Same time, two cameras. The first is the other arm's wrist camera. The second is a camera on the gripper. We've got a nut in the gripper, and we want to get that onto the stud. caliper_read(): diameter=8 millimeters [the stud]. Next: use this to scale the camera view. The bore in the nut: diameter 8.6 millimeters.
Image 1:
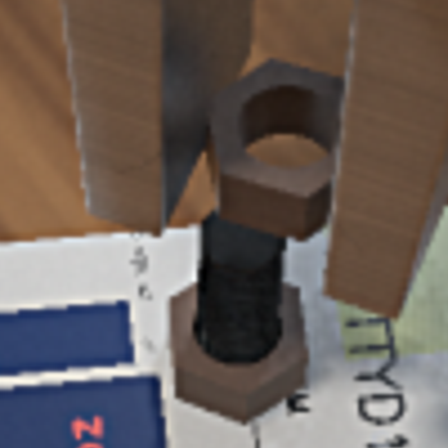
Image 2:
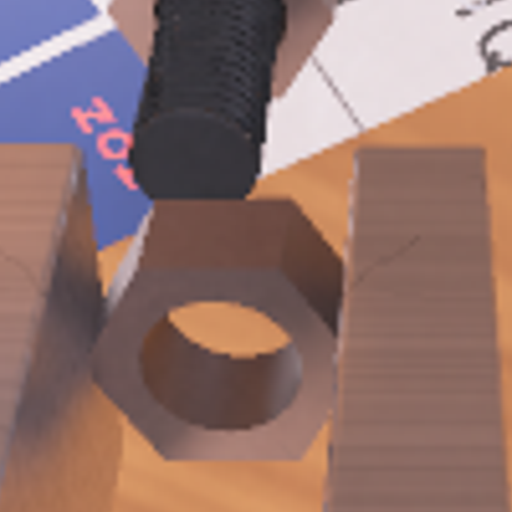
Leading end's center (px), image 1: (285,174)
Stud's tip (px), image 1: (242,233)
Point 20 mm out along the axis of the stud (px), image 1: (249,106)
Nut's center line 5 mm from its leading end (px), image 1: (287,139)
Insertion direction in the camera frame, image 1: [-0.01, 0.46, 0.89]
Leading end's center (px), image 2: (236,293)
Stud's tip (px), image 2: (193,166)
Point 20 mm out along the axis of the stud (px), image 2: (154,385)
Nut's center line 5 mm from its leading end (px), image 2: (225,347)
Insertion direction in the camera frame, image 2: [0.00, -0.64, 0.77]
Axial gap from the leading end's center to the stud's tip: 12 mm
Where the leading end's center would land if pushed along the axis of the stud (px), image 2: (254,167)
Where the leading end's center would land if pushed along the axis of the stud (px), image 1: (279,247)

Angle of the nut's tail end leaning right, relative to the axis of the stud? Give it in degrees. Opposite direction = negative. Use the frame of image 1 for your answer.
-1

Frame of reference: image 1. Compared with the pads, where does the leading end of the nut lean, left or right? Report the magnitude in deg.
2 deg right

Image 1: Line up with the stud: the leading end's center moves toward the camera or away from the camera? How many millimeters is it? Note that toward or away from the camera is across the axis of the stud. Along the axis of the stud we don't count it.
1 mm away

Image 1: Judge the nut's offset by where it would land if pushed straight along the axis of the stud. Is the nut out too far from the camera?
No
